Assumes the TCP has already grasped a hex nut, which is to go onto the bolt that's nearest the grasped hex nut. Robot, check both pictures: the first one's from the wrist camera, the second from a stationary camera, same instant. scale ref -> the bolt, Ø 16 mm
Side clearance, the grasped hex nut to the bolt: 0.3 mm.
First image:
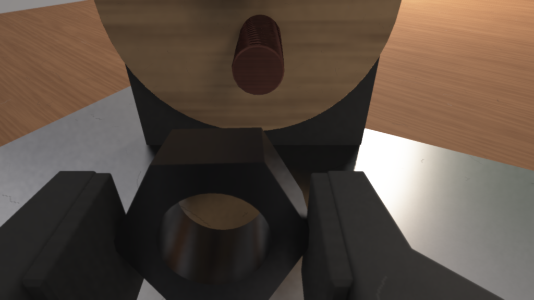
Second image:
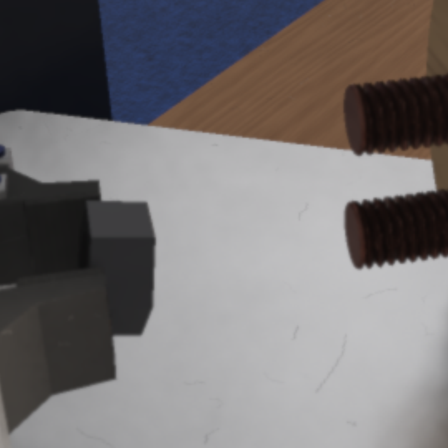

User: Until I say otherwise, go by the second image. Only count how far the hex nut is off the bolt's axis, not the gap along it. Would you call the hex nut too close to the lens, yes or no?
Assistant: No

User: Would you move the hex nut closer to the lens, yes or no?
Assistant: Yes

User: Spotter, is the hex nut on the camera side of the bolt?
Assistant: No

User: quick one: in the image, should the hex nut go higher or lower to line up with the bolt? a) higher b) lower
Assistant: a

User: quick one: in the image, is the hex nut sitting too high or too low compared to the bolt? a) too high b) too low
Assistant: b

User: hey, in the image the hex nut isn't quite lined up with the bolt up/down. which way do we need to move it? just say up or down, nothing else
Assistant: up

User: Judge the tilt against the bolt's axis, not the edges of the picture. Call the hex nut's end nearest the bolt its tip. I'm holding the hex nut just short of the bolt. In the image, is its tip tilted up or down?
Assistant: Down

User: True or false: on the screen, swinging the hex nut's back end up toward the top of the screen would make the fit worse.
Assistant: True

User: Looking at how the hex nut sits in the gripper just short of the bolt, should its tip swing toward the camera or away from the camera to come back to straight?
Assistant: Its tip should swing 9° toward the camera.

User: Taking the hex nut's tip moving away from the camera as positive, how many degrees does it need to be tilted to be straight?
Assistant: -9°
